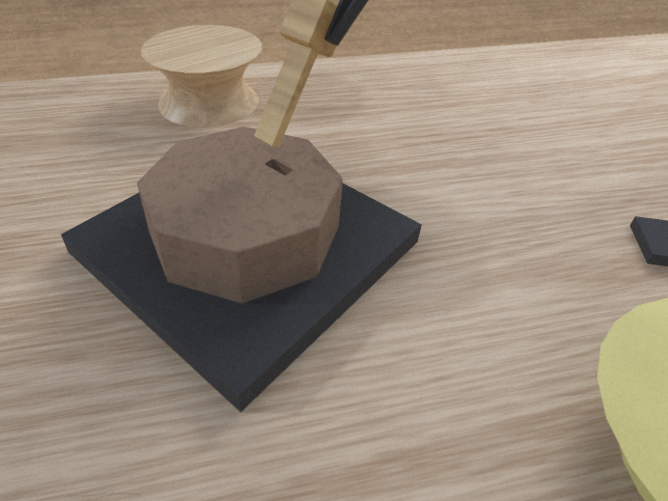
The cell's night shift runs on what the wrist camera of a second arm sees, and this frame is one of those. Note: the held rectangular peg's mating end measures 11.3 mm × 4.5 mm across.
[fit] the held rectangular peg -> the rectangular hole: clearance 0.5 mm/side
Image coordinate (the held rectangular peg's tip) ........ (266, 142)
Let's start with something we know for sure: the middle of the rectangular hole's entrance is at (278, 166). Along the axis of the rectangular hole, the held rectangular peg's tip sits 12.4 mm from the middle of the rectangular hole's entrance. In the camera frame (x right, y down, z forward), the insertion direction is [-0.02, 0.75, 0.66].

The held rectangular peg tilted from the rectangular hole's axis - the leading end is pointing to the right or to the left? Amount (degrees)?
Left, 24 deg
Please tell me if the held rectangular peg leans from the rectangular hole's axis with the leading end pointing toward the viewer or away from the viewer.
Toward
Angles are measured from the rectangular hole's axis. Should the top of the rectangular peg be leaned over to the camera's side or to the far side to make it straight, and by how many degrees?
To the camera's side, 25 degrees.
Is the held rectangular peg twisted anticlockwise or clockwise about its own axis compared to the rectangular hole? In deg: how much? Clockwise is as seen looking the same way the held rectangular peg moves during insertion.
Clockwise, 4 deg
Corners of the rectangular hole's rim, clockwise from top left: (263, 163), (272, 158), (294, 169), (285, 175)
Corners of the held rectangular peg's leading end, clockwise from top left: (253, 136), (260, 138), (279, 148), (272, 146)
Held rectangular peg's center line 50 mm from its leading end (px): (315, 21)
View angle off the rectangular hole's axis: 55 deg
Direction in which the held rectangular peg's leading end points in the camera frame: [-0.39, 0.89, 0.24]
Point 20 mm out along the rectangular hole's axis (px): (278, 125)
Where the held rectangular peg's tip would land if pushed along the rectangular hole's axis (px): (267, 167)
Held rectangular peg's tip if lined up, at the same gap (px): (278, 141)
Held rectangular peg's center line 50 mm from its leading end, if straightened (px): (261, 17)
